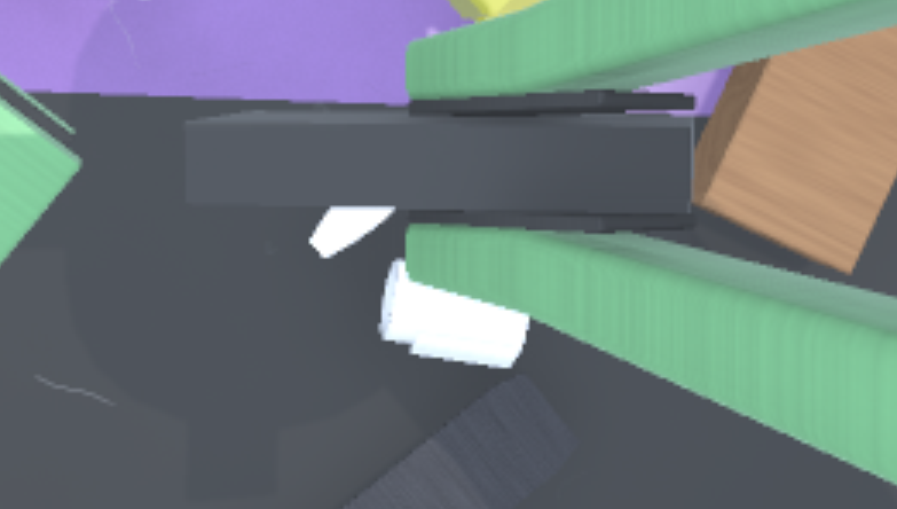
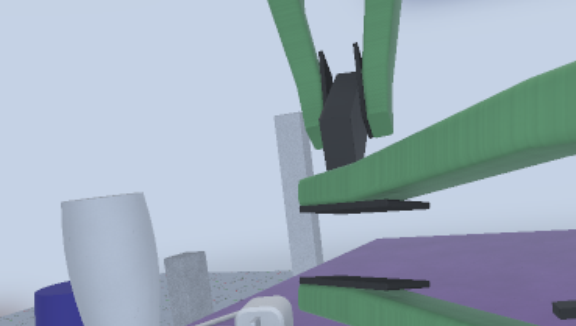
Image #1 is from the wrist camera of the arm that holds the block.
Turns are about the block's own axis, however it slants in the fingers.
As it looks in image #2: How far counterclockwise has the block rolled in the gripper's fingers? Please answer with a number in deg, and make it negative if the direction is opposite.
-5
